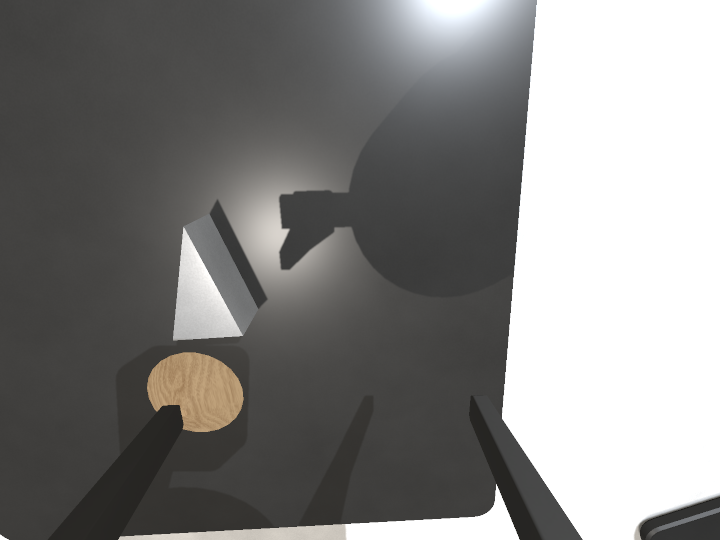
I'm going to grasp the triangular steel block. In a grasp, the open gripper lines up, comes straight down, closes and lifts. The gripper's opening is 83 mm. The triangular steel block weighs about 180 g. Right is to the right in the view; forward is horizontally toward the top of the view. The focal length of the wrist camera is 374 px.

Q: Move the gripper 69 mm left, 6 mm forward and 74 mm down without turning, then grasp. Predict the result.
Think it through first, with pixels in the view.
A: Open fingertips: (100, 297) and (277, 292)
Their height above the table: 13 mm
Way in: clear.
The fingers overlap it by 15 mm from their tips.
Width at the pads: 24 mm
Once gripped, the pads press on it about 15° from head-on.
Weight: about 180 g
Center of mass: (212, 291), 2 mm horizontally from the middle of where it's gripped
The pads can hold that.
Answer: It's held firmly, and lifts cleanly.
